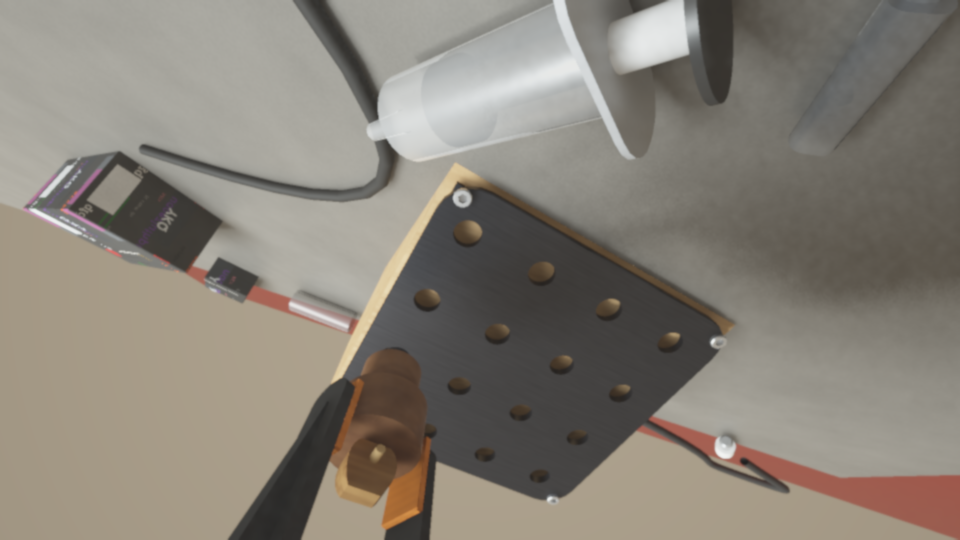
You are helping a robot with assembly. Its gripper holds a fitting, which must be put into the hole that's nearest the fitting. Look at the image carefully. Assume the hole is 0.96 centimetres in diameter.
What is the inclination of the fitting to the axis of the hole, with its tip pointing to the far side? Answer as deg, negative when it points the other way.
0
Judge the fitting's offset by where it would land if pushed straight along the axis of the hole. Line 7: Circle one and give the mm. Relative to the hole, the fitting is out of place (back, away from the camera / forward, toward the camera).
Back, away from the camera, 7 mm
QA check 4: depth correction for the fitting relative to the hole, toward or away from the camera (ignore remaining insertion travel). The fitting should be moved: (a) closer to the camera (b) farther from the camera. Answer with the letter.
a
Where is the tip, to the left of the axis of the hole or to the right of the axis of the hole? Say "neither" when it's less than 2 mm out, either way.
Left
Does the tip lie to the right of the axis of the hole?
No
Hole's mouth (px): x=427, y=300
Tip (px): x=396, y=358
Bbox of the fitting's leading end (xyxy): [382, 346, 410, 369]
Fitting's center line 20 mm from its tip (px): x=383, y=405
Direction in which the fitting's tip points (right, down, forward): [-0.01, -0.49, 0.87]
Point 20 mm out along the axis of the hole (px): x=420, y=333
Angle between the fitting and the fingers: 1°
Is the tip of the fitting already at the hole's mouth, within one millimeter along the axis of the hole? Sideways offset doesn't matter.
No
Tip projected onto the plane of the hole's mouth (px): x=408, y=313
